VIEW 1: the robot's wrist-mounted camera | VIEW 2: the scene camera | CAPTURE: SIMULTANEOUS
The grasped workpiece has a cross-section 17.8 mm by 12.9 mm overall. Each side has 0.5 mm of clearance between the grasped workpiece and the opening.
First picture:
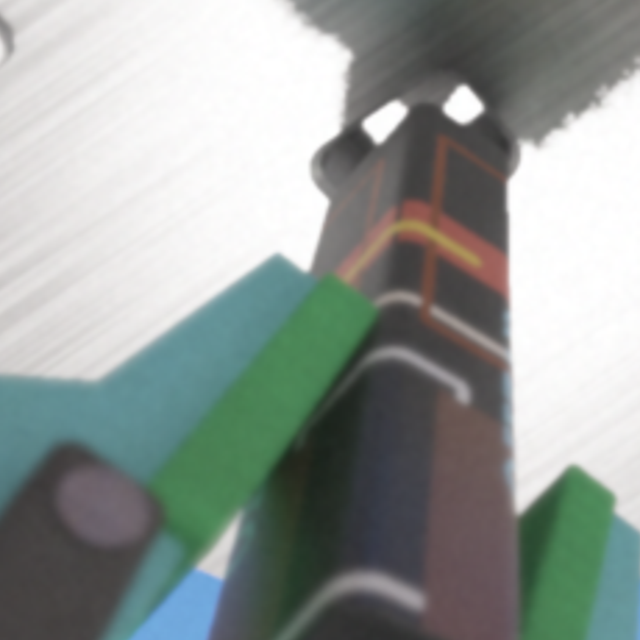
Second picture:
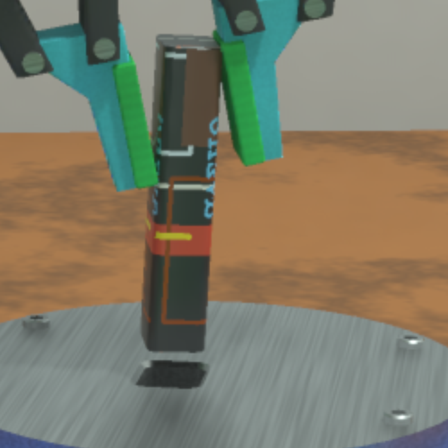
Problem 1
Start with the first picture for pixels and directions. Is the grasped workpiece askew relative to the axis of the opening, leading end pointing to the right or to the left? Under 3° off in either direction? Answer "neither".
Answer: neither
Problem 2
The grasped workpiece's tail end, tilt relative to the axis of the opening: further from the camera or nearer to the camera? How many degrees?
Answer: further, 1°
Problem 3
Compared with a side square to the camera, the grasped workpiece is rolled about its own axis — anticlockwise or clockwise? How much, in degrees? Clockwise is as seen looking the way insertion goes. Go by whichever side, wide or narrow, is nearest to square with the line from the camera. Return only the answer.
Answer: clockwise, 31°
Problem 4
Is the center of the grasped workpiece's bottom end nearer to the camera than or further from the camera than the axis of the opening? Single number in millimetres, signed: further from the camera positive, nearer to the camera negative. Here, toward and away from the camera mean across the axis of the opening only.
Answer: -0.7
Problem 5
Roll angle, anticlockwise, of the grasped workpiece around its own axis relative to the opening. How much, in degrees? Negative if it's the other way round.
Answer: 15
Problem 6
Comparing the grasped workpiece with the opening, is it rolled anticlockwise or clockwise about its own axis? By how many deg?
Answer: anticlockwise, 15°
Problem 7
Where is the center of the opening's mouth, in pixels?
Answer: (416, 163)
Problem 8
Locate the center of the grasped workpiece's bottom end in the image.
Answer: (418, 187)
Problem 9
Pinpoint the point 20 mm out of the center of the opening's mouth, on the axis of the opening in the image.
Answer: (400, 250)
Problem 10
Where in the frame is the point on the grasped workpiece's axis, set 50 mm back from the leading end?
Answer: (374, 520)
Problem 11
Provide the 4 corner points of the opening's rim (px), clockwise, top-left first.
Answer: (307, 164), (447, 70), (522, 161), (388, 252)
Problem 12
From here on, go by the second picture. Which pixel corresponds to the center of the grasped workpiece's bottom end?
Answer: (172, 341)
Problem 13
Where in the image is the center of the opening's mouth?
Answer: (170, 374)
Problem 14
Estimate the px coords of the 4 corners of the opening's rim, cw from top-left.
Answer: (146, 360), (207, 363), (196, 387), (133, 384)
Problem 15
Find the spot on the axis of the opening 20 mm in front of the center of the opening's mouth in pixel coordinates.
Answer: (173, 287)
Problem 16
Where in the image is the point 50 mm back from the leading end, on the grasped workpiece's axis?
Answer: (184, 121)
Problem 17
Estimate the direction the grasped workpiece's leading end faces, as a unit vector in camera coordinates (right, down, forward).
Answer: [-0.08, 0.98, 0.19]
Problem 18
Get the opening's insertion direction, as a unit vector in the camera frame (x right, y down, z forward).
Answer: [-0.05, 0.98, 0.19]
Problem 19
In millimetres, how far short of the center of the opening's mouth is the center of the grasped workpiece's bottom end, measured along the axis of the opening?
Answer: 7.3 mm
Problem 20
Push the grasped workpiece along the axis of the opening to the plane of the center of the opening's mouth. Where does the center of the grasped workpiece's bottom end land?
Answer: (171, 372)
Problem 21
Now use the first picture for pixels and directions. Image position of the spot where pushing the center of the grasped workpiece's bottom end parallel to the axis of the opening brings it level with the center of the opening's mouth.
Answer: (423, 158)
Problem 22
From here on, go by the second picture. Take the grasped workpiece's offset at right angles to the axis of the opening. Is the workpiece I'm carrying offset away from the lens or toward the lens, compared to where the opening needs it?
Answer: It's offset away from the lens.
